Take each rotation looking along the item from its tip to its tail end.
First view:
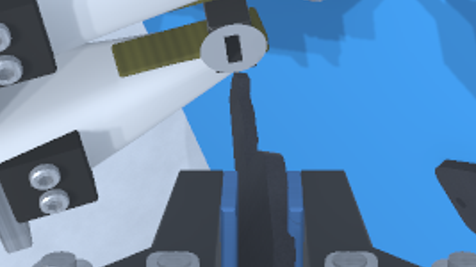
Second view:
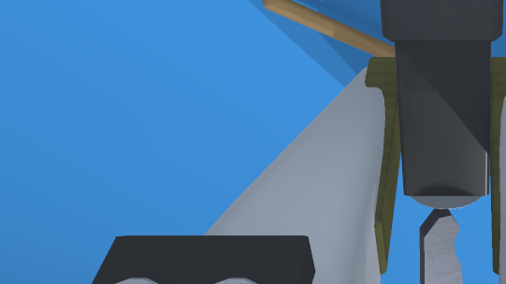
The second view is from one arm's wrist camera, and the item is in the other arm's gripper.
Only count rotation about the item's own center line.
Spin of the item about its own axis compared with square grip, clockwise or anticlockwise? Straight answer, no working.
Anticlockwise

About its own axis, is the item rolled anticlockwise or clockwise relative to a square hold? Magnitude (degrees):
Anticlockwise, 17 deg
